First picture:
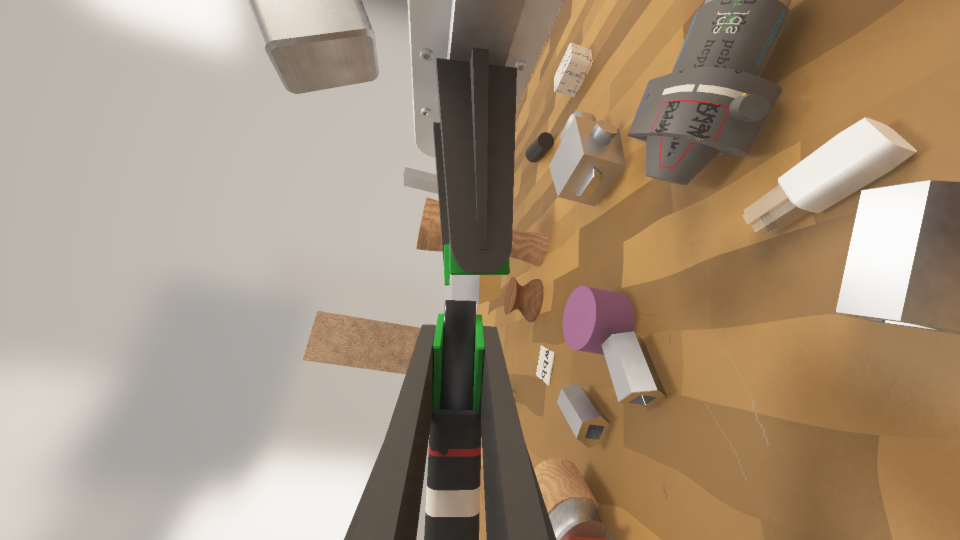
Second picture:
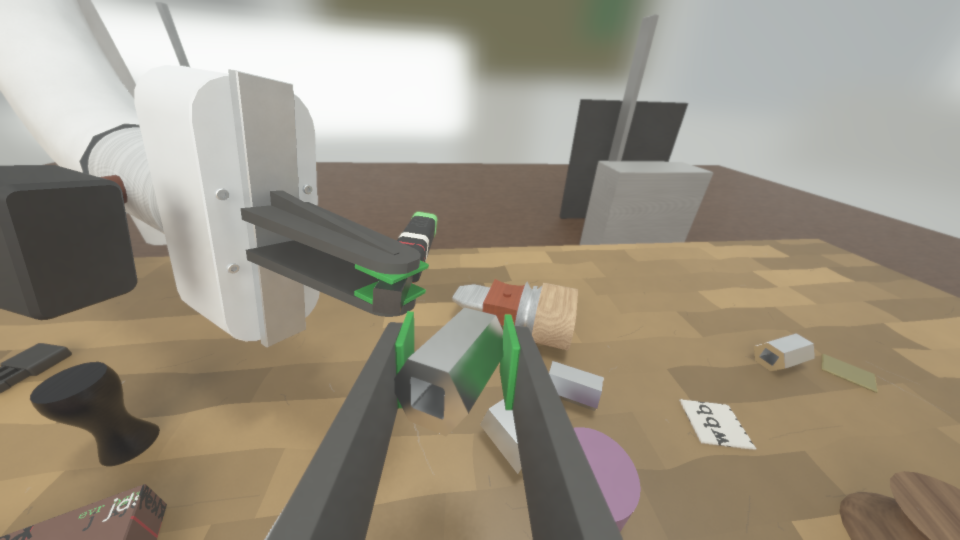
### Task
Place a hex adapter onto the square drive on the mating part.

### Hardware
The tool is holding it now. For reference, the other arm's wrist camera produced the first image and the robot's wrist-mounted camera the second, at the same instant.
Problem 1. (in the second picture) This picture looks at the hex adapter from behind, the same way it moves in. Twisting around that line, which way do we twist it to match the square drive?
Clockwise.

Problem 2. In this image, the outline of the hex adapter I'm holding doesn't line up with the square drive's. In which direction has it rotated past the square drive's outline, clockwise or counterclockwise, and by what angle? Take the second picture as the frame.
Counterclockwise, 7°.

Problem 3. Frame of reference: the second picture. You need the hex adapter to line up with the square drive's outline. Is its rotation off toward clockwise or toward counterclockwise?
It's off toward counterclockwise.

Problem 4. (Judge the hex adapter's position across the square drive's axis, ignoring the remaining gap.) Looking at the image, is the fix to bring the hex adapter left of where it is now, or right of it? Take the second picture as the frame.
The fix is to bring it left.

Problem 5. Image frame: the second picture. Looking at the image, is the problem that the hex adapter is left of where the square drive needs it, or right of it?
It's right of it.

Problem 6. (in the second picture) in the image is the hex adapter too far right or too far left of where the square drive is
too far right

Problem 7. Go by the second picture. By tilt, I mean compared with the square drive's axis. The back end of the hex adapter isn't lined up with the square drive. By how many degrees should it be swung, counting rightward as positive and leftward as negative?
+25°

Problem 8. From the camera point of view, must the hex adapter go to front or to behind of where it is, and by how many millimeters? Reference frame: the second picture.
To front, 4.0 mm

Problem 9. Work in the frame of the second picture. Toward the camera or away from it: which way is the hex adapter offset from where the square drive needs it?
Away
